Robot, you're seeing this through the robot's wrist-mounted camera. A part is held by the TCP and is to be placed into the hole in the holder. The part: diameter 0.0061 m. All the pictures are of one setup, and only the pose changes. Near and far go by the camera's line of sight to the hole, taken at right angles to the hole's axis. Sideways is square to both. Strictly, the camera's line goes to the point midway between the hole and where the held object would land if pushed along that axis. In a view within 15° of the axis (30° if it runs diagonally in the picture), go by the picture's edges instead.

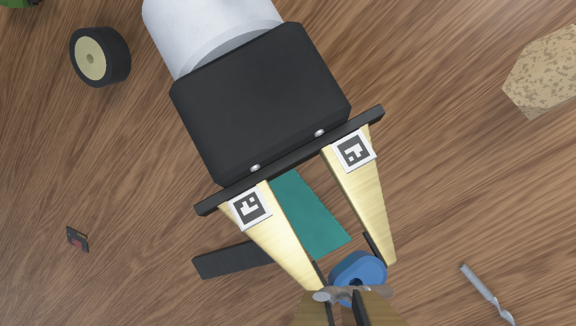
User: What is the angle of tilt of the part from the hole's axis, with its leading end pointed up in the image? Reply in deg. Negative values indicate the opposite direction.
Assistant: -11
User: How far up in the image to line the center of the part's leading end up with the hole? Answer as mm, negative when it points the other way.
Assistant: +1
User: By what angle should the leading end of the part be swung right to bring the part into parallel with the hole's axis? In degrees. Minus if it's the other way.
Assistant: -33
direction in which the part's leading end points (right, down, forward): [0.50, 0.24, 0.83]
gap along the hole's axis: 8 mm

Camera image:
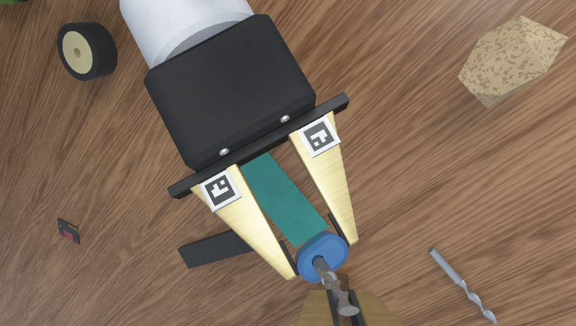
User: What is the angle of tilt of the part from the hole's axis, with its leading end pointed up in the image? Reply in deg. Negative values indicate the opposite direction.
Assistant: +1
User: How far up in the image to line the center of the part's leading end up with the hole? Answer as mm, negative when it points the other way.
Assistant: -1
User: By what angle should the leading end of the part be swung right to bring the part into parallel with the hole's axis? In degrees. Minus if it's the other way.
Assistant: 0
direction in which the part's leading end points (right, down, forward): [-0.04, 0.04, 1.00]
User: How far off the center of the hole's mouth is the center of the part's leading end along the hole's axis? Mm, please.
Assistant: Hard to tell when looking along the axis: roughly 0 to 14 mm. A look from the side would help.

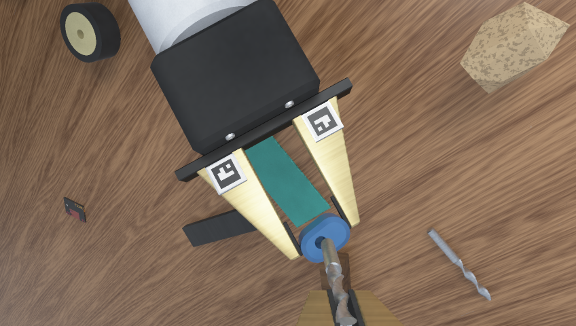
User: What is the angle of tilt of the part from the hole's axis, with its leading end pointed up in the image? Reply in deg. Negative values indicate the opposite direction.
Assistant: +8
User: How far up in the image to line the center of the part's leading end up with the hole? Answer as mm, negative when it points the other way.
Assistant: -3
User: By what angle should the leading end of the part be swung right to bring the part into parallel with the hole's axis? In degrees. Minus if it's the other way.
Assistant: -4
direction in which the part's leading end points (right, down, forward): [0.02, -0.14, 0.99]
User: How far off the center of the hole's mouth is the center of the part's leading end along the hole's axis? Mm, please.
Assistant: Hard to tell when looking along the axis: roughly 1 to 23 mm. A look from the side would help.

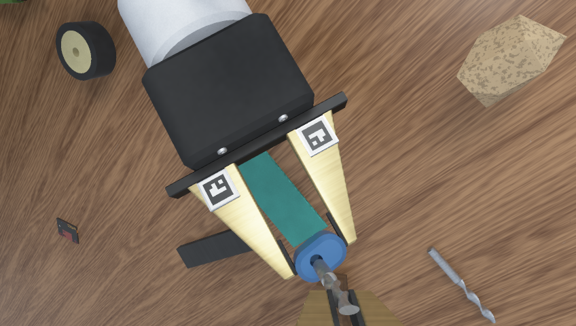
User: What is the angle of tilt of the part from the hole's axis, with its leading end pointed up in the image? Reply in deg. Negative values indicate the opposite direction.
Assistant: 0
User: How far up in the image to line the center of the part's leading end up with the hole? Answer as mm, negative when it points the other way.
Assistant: 0
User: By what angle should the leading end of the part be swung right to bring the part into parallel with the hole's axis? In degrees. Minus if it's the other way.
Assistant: 0
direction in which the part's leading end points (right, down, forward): [-0.04, 0.06, 1.00]
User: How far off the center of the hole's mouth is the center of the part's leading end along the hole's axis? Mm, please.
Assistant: Hard to tell when looking along the axis: roughly 0 to 14 mm. A look from the side would help.

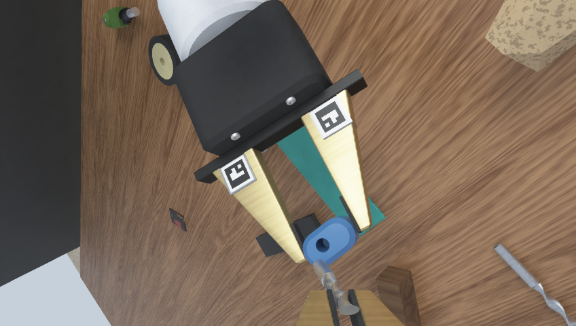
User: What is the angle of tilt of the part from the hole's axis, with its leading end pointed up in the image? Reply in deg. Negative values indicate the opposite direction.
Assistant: 0
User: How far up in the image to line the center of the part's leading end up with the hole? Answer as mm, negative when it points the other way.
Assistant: +8
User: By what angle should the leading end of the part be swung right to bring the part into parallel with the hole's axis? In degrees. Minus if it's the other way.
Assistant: +19
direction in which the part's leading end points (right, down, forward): [-0.04, 0.06, 1.00]
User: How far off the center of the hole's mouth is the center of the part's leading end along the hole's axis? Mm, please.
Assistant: Hard to tell when looking along the axis: roughly 0 to 8 mm. A look from the side would help.

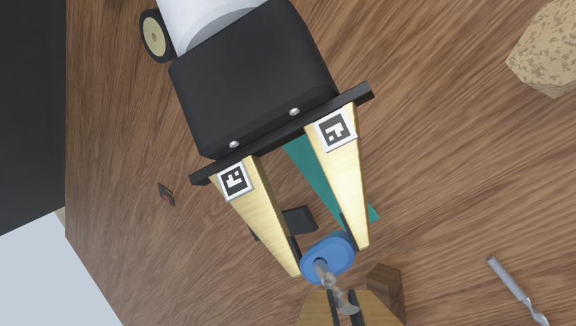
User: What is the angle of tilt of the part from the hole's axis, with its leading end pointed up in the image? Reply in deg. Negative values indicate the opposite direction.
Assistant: -5
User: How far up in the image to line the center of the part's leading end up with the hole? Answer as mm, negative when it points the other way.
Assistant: 0
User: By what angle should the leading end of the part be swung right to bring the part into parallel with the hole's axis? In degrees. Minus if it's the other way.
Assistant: +17
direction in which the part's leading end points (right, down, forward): [-0.04, 0.06, 1.00]
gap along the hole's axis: 2 mm

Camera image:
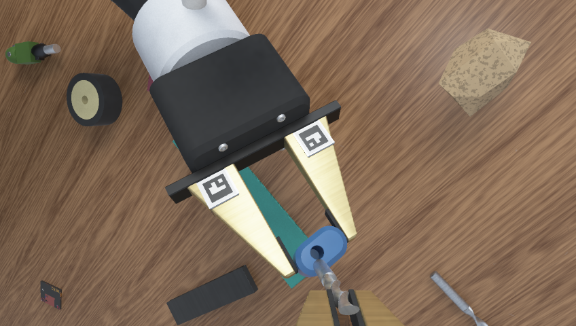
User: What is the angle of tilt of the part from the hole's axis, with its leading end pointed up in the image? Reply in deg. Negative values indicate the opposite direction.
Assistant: +15
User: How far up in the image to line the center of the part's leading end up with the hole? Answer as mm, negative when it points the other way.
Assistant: +6
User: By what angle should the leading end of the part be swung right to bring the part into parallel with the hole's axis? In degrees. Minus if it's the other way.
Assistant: -1
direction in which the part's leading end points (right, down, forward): [-0.04, 0.06, 1.00]
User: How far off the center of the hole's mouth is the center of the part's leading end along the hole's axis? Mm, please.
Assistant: Hard to tell when looking along the axis: roughly 0 to 8 mm. A look from the side would help.

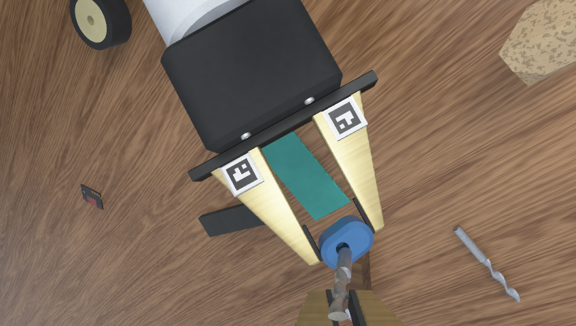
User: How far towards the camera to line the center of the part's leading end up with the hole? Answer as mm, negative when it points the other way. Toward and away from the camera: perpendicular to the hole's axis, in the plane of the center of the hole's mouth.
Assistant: 0
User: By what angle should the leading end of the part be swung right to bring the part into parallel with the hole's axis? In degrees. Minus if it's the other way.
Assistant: -9
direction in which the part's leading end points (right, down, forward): [0.18, -0.05, 0.98]
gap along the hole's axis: 8 mm
